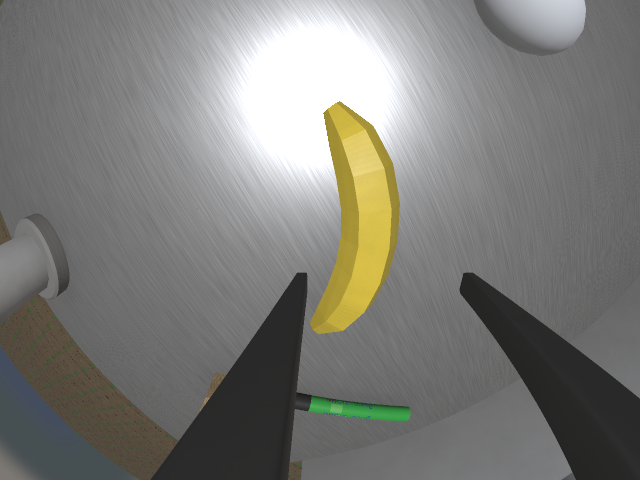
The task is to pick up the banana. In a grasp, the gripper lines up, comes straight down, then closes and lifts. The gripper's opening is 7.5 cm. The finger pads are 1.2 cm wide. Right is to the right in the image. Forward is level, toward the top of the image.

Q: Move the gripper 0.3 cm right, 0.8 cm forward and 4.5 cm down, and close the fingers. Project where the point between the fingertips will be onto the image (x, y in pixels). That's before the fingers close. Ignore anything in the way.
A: (379, 235)

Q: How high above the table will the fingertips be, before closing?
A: 0.8 cm

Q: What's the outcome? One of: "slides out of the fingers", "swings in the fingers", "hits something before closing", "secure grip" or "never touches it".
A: secure grip

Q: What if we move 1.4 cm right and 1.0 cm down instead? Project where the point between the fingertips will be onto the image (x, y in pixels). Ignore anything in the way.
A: (411, 273)
